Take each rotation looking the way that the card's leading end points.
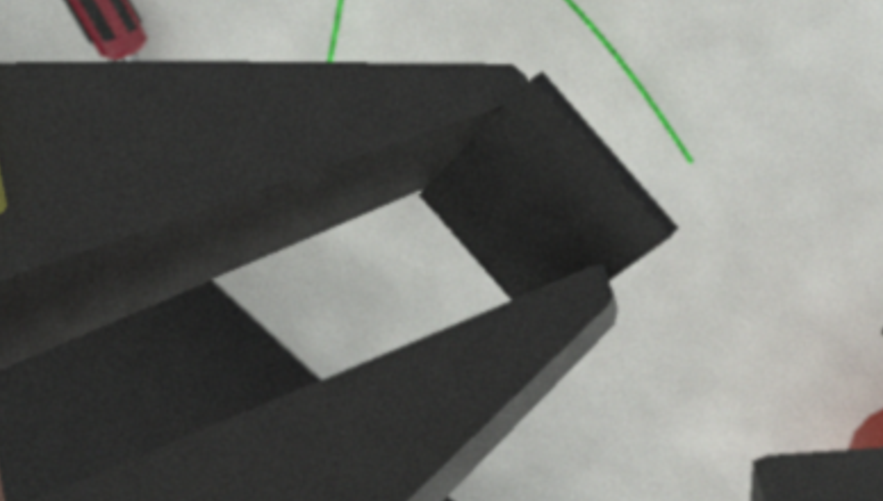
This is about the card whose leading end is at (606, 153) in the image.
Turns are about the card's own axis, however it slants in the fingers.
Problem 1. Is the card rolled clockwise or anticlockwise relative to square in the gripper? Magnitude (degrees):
clockwise, 24°

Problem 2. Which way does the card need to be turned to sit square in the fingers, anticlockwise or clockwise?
anticlockwise
